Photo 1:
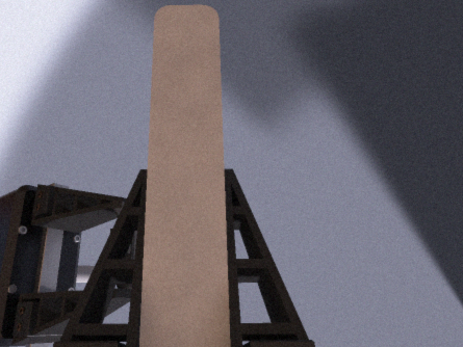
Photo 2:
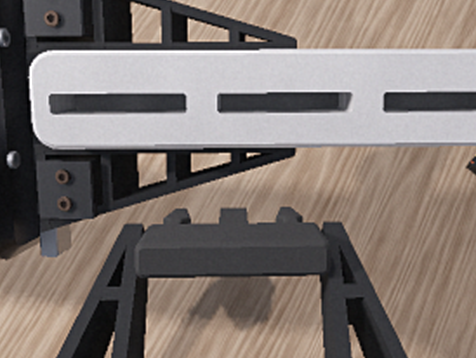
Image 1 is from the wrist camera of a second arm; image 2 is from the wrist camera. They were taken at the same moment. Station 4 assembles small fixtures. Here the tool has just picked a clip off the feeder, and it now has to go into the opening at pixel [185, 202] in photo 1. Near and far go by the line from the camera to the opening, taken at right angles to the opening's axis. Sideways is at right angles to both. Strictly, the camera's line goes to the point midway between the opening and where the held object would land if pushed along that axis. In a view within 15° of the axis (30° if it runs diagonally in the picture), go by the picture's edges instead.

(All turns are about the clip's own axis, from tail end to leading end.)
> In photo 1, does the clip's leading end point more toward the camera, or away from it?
Toward
